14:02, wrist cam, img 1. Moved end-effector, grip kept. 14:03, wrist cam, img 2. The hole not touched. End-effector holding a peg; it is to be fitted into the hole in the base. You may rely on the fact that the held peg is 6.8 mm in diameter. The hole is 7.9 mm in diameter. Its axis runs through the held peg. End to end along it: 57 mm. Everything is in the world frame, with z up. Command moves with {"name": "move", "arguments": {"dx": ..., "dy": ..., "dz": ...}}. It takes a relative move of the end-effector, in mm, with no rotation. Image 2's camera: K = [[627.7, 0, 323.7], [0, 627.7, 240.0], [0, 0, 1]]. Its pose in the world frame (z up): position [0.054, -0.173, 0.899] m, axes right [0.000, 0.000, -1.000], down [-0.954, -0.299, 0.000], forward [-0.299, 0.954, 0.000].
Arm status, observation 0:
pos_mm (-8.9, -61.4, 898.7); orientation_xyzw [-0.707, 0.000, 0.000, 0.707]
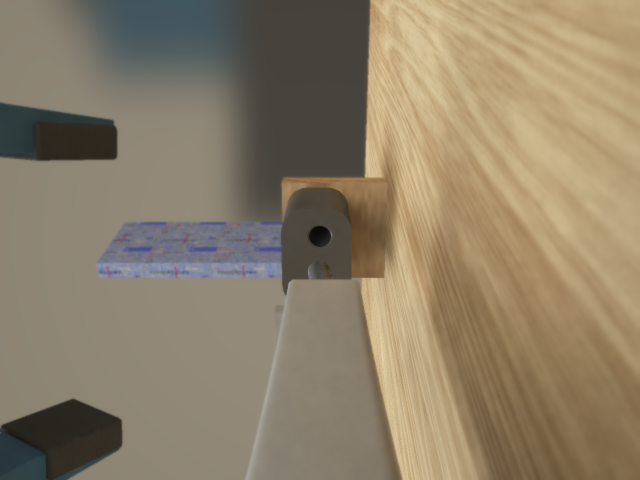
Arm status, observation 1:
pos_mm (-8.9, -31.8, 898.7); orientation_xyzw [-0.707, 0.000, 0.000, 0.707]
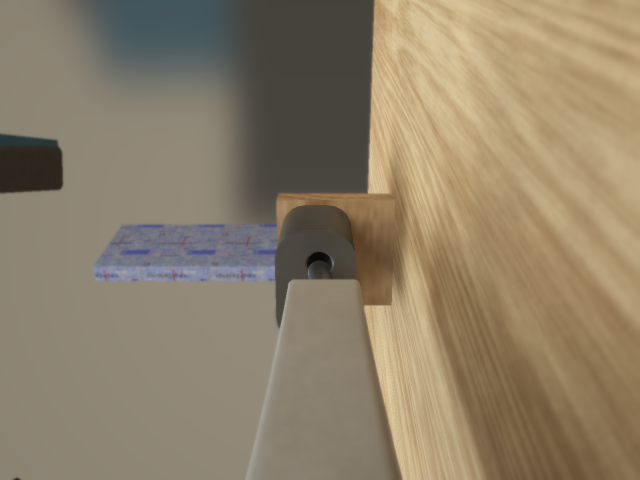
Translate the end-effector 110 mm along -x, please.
{"name": "move", "arguments": {"dx": -110.0, "dy": 0.0, "dz": 0.0}}
